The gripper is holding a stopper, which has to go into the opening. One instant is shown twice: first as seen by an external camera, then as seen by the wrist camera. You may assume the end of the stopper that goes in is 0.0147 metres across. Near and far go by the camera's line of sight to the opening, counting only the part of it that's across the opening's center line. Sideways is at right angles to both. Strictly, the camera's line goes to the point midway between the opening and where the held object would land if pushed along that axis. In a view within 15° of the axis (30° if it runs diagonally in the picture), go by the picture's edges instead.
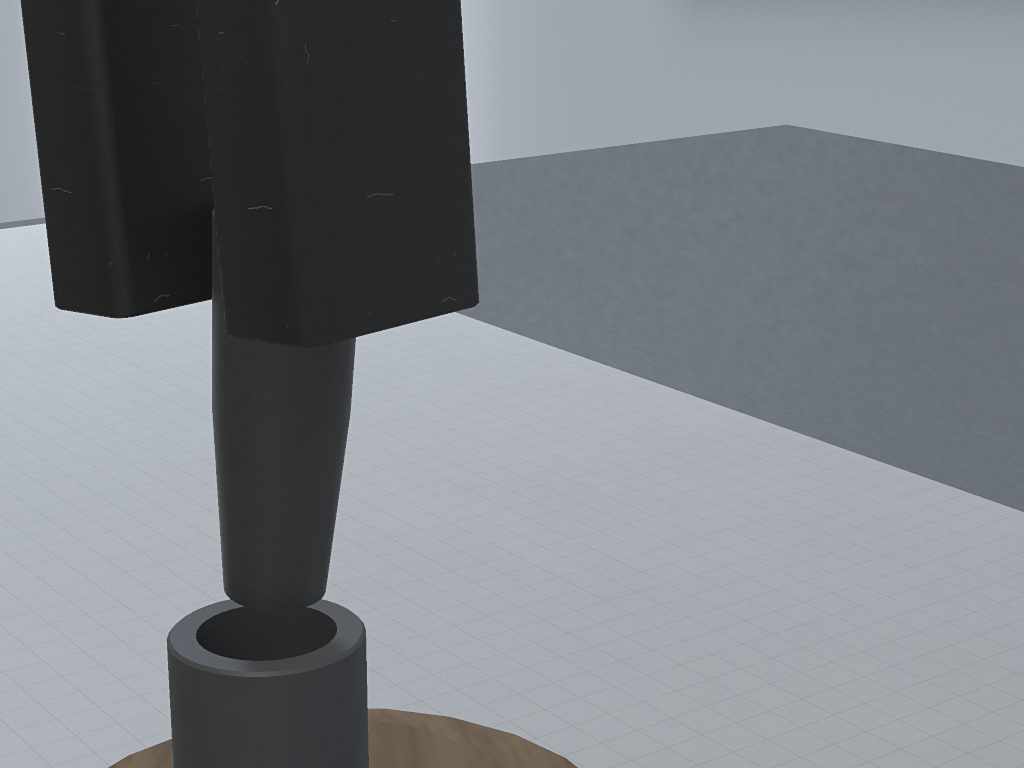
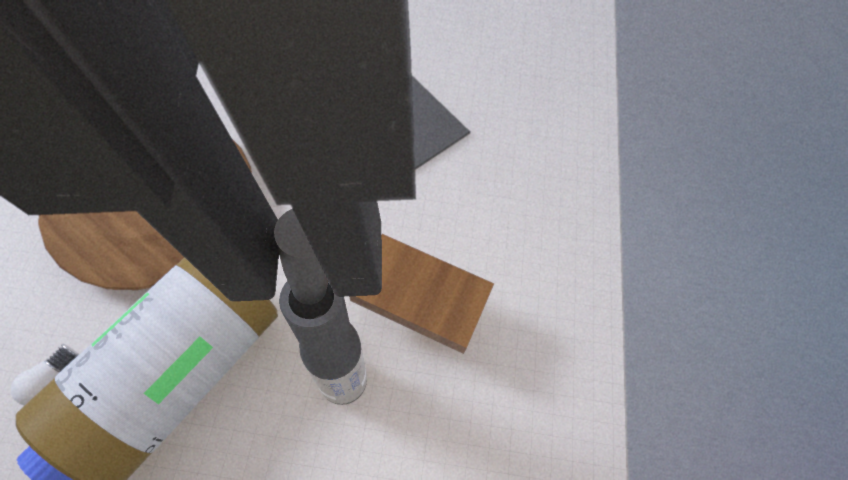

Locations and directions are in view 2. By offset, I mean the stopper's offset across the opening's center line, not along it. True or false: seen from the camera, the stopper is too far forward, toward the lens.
False
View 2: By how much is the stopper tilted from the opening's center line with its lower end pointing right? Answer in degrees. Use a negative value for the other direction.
-5
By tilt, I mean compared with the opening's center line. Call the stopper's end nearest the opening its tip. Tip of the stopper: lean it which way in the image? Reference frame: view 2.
Right
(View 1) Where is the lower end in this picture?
[275, 587]
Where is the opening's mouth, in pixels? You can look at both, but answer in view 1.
[266, 631]
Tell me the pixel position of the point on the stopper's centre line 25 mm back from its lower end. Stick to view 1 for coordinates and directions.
[282, 374]
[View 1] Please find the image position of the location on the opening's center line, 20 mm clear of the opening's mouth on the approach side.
[260, 459]
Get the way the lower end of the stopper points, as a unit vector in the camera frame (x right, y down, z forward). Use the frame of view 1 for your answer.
[-0.08, 0.93, 0.35]
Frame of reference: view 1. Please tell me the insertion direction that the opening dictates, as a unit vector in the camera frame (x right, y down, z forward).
[0.00, 0.96, 0.28]
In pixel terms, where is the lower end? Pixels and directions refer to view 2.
[309, 288]
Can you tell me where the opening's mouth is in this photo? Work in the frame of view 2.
[311, 297]
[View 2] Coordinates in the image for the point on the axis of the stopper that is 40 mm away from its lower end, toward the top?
[304, 235]
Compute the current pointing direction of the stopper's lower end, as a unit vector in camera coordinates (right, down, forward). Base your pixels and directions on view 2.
[-0.17, 0.44, 0.88]
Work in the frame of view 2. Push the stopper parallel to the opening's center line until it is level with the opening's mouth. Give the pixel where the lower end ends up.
[311, 293]
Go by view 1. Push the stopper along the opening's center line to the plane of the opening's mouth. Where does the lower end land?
[276, 627]
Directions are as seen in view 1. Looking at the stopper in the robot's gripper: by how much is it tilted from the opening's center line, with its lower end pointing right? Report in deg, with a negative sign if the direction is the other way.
-4
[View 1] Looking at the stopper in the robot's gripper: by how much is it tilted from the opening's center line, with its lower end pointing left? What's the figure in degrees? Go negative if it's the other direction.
4
